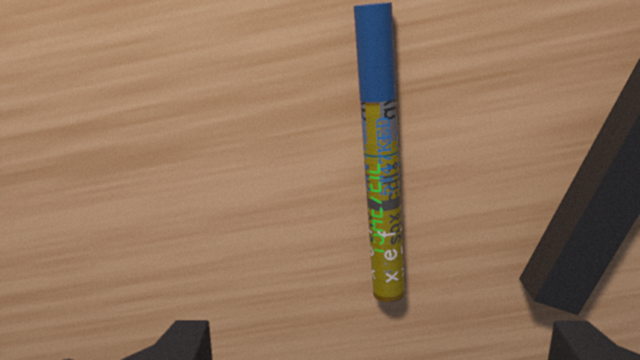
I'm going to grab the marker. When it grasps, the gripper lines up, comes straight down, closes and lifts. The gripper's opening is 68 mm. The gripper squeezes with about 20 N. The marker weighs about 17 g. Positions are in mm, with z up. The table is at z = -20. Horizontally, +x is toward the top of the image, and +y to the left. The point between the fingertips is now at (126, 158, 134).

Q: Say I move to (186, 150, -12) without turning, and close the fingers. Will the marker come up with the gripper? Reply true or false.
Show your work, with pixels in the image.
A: Open fingertips: (290, 4) and (453, 3)
Their height above the table: 8 mm
Way in: clear.
The fingers overlap it by 9 mm from their tips.
Width at the pads: 16 mm
Once gripped, the pads press on it head-on.
Weight: about 17 g
Center of mass: (381, 161), 68 mm horizontally from the middle of where it's gripped
The pads can hold that.
Answer: true

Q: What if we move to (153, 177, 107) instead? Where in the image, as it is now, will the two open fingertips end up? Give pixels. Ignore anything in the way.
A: (146, 171) and (441, 170)

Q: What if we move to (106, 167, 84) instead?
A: (220, 294) and (446, 294)

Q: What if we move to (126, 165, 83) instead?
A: (222, 231) and (456, 231)
